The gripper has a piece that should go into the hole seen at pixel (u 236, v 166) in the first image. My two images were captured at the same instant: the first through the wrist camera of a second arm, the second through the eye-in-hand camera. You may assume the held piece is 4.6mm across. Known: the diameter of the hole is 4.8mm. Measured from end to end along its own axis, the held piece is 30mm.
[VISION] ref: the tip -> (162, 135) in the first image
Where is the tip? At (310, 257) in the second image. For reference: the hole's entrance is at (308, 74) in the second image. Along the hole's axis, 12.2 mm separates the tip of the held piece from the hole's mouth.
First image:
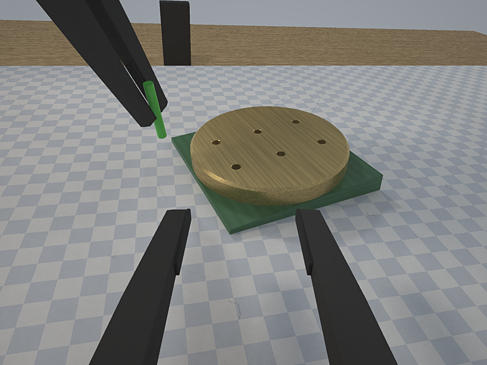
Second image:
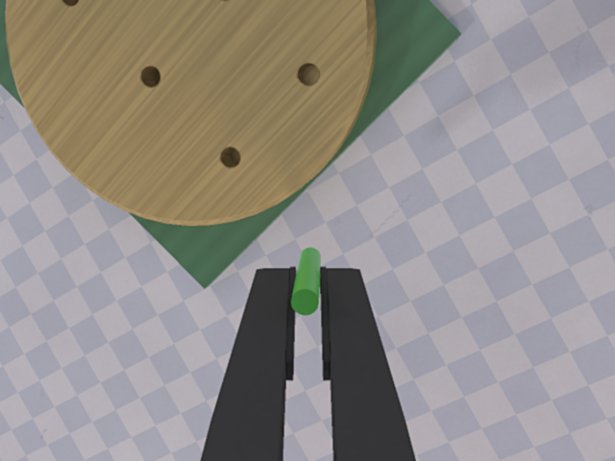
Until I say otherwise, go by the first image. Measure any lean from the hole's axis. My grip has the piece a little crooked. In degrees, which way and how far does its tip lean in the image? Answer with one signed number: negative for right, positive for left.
-3°
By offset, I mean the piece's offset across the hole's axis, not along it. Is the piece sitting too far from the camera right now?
Yes
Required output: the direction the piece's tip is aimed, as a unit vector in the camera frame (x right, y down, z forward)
[0.05, 0.69, 0.72]
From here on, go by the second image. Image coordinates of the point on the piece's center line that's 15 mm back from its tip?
(308, 277)
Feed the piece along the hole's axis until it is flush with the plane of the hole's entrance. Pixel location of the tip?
(319, 244)
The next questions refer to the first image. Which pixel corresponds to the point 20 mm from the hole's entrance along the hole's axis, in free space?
(235, 132)
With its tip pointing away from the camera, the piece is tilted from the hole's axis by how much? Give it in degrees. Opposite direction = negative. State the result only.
+7
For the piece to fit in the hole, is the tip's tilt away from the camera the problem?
Yes
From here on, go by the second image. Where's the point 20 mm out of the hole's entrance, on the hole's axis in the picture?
(290, 69)
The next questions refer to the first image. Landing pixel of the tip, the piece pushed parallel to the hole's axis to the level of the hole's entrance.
(165, 155)
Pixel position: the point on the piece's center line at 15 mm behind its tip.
(155, 111)
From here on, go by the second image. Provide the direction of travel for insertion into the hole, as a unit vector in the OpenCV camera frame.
[0.17, -0.20, 0.96]
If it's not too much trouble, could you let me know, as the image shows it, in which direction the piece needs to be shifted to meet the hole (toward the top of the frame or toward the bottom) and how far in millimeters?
Toward the top of the frame, 39 mm
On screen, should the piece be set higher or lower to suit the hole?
higher
